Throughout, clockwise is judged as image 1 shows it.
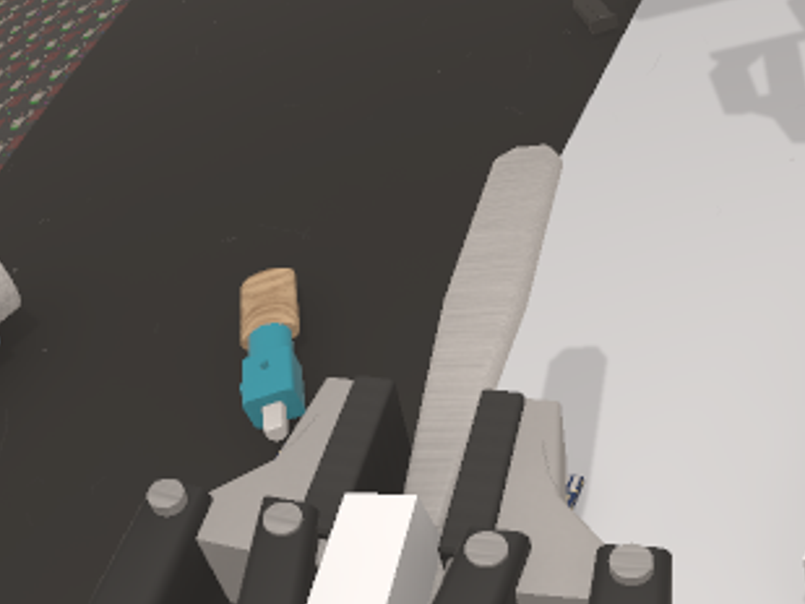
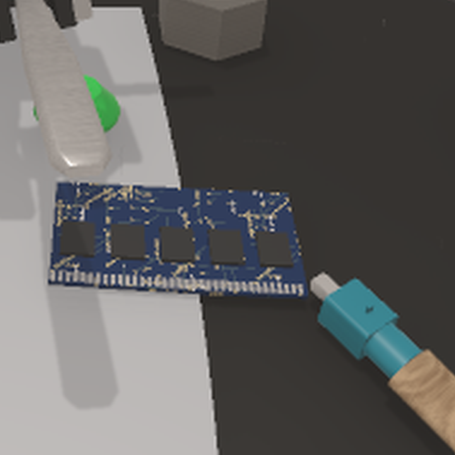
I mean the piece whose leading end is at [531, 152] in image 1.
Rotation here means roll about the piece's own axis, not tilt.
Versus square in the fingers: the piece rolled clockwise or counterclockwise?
Counterclockwise
